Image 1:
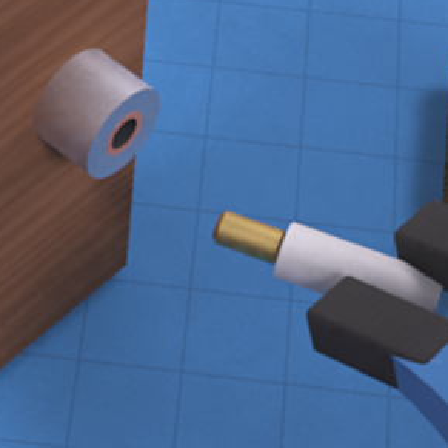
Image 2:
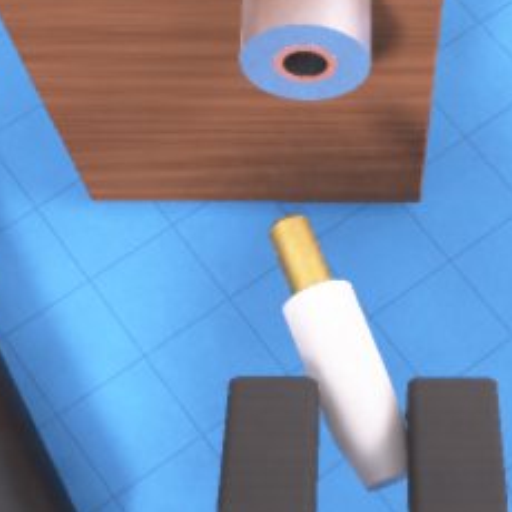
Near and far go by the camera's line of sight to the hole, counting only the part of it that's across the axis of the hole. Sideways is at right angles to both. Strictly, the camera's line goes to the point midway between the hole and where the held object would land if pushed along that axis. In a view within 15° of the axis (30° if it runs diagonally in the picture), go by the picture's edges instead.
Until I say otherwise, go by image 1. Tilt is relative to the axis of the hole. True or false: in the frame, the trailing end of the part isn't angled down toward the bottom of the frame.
True
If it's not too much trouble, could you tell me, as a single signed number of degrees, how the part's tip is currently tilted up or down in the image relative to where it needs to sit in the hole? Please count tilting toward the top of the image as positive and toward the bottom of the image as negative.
-17°
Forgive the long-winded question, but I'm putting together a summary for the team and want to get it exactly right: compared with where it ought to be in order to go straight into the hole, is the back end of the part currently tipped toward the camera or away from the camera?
Away
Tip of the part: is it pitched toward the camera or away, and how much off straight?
Toward, 13°
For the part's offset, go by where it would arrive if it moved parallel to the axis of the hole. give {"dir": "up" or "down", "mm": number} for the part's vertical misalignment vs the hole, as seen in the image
{"dir": "down", "mm": 3}
